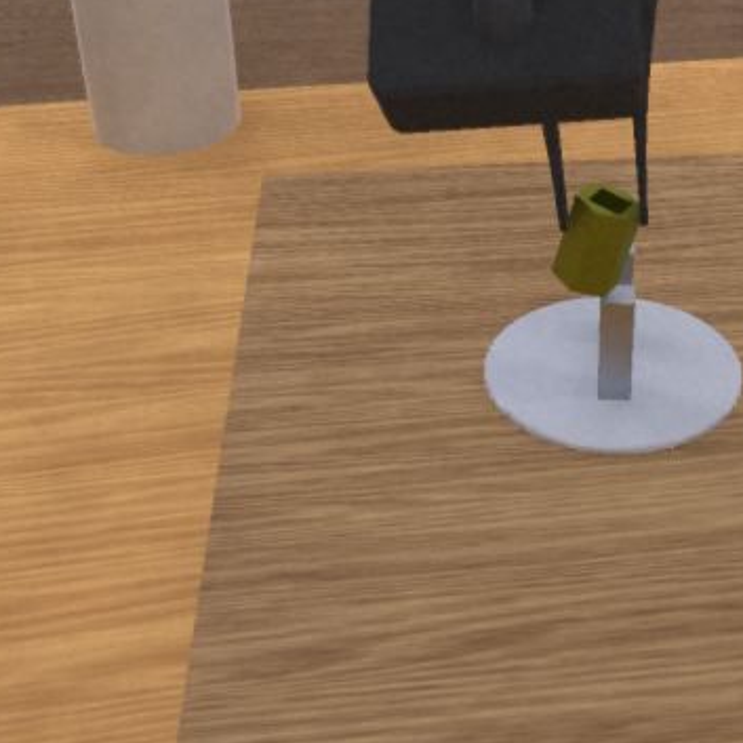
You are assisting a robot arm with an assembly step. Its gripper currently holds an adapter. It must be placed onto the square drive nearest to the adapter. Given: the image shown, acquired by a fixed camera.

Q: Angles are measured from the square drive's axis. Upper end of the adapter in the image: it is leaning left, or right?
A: right
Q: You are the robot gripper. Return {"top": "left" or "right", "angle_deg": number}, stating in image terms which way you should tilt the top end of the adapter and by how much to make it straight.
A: {"top": "left", "angle_deg": 15}
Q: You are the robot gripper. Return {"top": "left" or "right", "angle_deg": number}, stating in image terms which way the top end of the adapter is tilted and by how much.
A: {"top": "right", "angle_deg": 15}
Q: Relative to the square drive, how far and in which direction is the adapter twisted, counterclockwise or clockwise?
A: It's twisted 23° clockwise.
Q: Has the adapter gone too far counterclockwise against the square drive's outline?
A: No
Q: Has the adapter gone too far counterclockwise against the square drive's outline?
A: No
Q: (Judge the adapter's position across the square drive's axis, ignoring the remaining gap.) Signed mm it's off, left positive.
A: 12.5 mm
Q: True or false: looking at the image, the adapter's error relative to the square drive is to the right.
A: False
